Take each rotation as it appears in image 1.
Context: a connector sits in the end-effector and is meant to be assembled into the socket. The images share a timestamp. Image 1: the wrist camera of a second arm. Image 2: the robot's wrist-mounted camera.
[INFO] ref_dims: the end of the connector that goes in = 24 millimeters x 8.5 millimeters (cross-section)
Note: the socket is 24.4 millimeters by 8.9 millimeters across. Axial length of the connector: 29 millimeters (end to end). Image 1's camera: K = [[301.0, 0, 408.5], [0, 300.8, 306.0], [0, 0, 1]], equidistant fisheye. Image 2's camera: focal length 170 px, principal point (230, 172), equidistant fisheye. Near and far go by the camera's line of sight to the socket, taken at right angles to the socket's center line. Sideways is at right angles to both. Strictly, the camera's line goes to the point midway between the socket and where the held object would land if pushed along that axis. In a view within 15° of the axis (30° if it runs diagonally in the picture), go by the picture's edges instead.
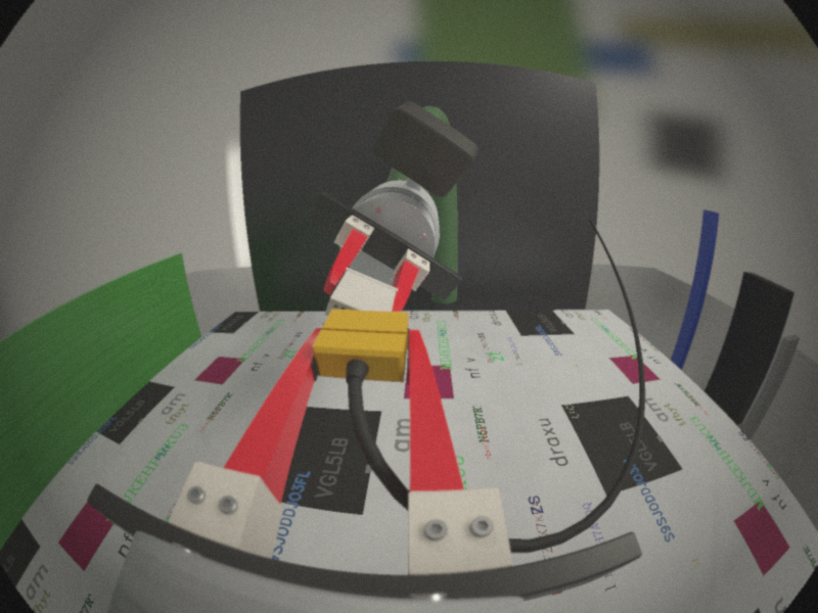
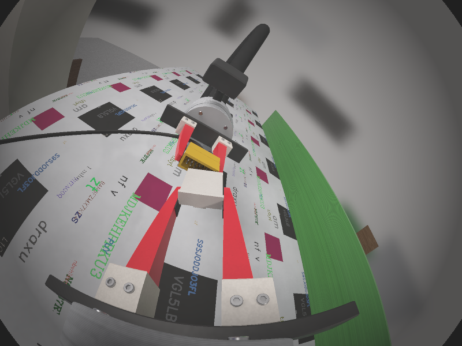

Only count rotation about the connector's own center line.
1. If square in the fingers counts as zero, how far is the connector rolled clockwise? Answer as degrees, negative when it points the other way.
-8
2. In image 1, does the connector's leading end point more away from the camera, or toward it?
Toward
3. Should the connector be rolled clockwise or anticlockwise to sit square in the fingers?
Clockwise
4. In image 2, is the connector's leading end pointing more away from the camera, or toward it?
Away
